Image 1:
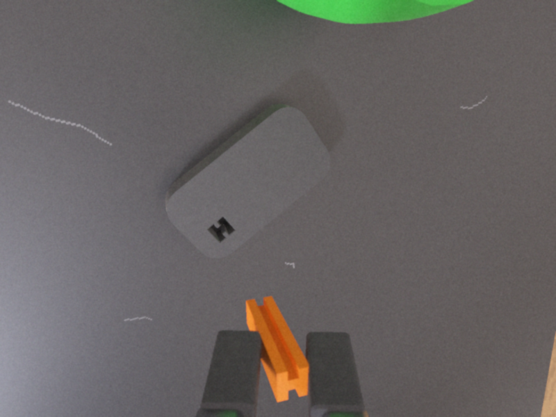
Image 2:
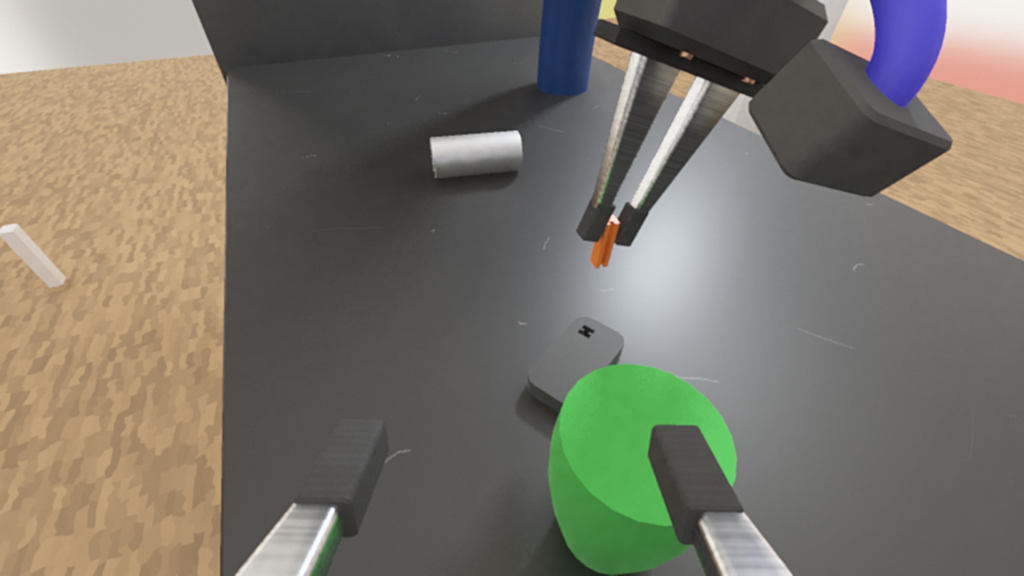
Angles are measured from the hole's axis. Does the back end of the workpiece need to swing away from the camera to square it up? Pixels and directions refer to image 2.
Yes
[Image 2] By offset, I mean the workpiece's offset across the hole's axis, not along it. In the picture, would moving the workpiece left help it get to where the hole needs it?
No
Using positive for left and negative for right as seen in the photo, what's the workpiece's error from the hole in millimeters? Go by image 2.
+0.7 mm
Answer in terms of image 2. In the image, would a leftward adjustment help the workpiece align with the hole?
No
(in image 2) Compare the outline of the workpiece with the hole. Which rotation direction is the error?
Clockwise
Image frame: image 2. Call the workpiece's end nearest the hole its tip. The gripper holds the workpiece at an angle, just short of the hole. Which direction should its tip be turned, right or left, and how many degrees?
Right, 2 degrees
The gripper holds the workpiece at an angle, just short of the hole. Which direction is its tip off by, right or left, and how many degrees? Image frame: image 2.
Left, 2 degrees
